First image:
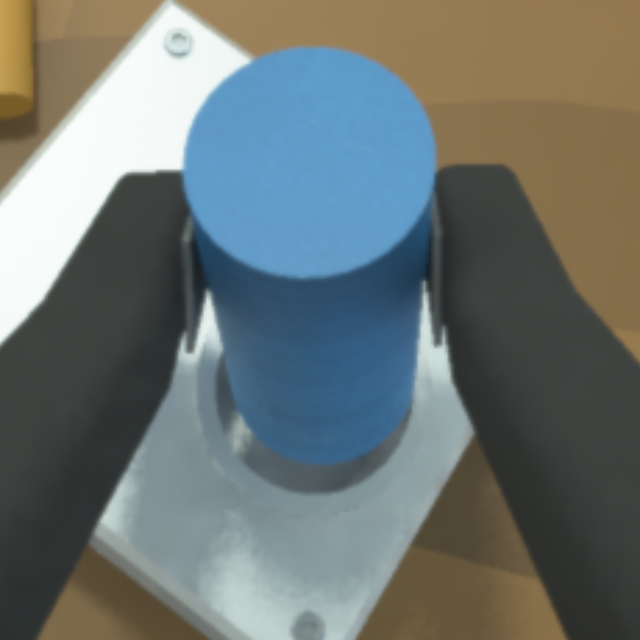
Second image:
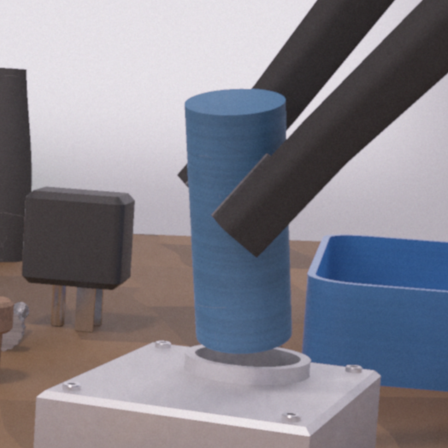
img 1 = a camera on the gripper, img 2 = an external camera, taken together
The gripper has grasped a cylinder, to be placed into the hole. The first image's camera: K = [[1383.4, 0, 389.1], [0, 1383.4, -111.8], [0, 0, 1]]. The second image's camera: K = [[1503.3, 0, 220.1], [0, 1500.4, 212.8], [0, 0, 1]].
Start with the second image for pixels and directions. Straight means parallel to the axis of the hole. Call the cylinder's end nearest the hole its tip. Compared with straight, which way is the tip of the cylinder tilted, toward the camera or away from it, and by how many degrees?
Away from the camera, 14°
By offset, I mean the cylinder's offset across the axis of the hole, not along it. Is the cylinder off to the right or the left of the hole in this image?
The left
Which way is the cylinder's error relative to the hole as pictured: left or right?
Left
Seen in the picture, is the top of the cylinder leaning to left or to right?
left
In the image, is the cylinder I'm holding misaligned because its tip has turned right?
Yes
